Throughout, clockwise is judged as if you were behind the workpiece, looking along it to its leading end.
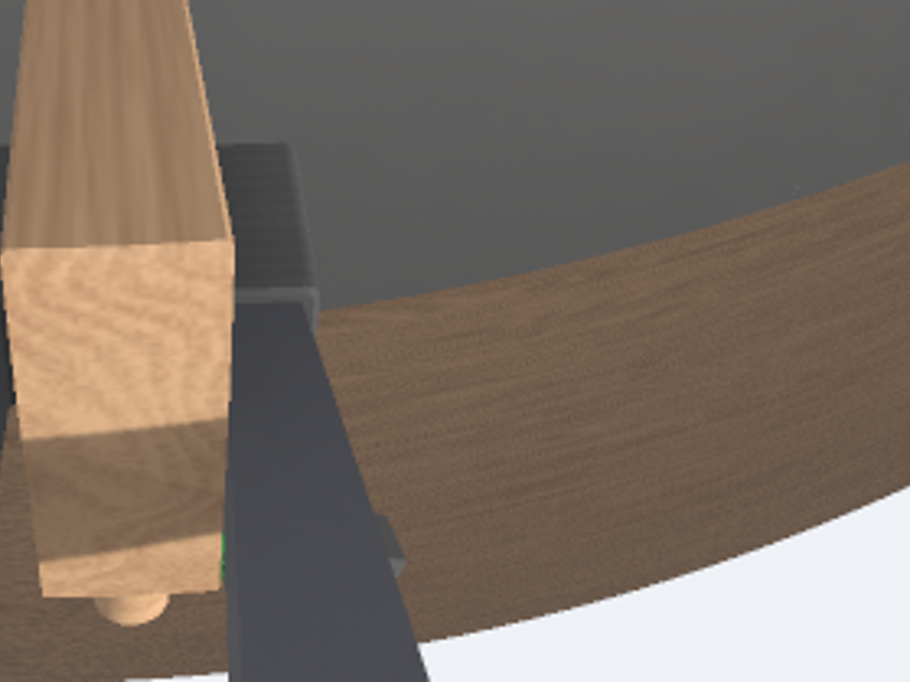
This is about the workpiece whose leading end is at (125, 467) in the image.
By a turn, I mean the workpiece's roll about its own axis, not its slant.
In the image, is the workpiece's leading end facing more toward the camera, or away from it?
away
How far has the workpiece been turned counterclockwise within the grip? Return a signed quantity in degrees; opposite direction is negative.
4
